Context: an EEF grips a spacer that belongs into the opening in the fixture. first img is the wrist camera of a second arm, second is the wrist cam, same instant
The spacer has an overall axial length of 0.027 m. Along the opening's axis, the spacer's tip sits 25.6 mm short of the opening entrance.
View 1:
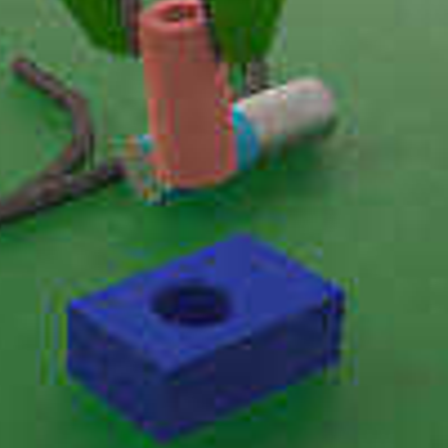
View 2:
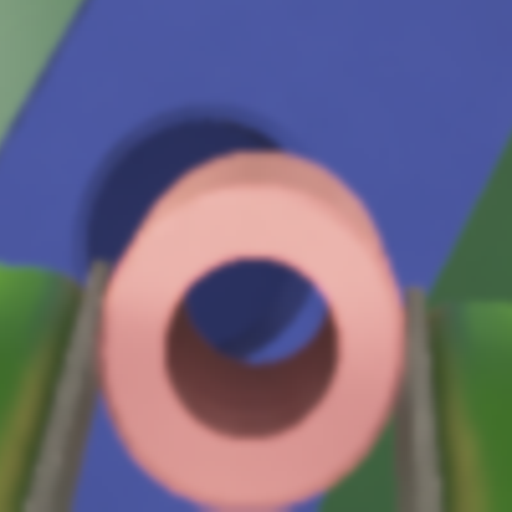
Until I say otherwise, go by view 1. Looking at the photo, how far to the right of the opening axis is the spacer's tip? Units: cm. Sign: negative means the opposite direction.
0.0
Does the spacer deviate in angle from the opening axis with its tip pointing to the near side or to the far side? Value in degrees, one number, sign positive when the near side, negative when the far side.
0
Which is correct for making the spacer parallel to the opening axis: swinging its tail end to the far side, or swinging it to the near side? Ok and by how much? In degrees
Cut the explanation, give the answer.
0 deg
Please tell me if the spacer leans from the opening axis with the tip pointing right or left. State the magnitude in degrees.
7 deg right
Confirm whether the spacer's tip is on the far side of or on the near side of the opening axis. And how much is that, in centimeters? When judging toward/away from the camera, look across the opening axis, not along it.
0.1 cm to the near side
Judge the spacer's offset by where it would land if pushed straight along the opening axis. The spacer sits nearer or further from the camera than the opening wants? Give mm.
Nearer, 1 mm.
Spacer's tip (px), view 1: [197, 169]
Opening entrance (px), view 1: [194, 302]
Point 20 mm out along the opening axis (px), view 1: [197, 197]
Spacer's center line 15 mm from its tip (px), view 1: [187, 83]
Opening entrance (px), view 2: [206, 242]
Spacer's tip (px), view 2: [257, 285]
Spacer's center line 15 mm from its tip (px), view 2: [254, 316]
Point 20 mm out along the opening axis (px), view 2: [245, 260]
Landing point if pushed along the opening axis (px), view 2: [206, 259]
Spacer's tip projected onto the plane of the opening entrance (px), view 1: [192, 304]
